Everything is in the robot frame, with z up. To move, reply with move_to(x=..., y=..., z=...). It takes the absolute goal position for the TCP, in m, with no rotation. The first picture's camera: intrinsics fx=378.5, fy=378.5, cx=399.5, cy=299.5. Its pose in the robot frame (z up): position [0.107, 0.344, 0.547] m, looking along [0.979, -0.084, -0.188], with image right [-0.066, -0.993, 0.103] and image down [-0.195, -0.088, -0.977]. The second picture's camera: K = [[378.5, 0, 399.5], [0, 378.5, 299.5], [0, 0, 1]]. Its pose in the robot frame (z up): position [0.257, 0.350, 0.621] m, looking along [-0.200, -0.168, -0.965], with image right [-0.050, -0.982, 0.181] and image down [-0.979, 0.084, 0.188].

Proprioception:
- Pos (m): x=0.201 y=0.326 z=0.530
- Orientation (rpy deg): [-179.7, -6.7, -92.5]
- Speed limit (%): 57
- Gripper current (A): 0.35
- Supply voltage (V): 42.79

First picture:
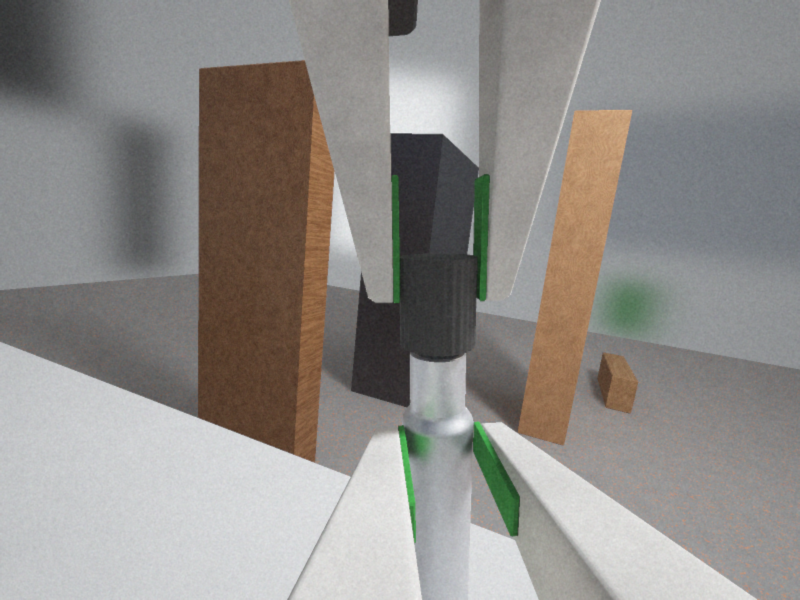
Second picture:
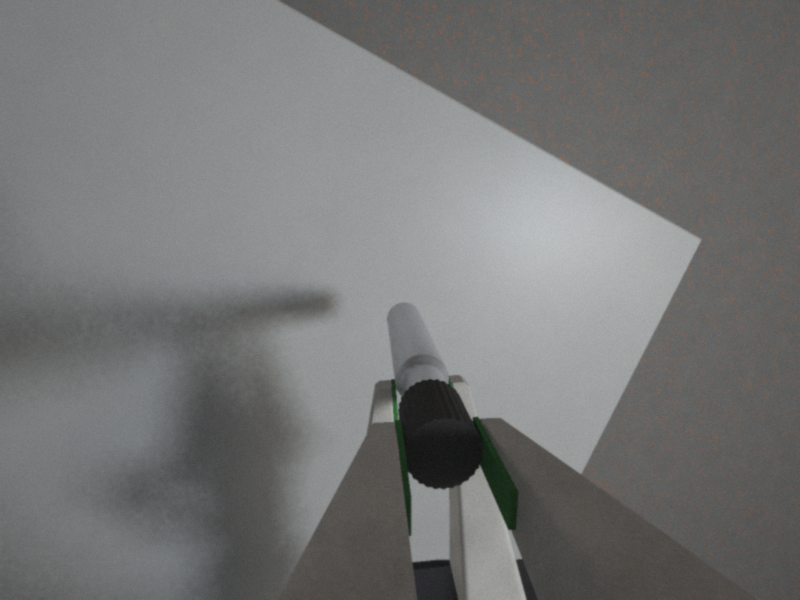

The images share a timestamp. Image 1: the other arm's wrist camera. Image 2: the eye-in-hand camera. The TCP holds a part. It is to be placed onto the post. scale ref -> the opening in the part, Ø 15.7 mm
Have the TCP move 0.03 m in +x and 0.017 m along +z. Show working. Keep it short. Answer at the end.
Now at x=0.201 y=0.326 z=0.530
Move by x=0.030 y=0.000 z=0.017
x: 0.201 + 0.030 = 0.231
y: 0.326 + 0.000 = 0.326
z: 0.530 + 0.017 = 0.547
Answer: move_to(x=0.231, y=0.326, z=0.547)
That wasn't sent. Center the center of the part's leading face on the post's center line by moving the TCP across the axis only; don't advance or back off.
move_to(x=0.201, y=0.326, z=0.530)
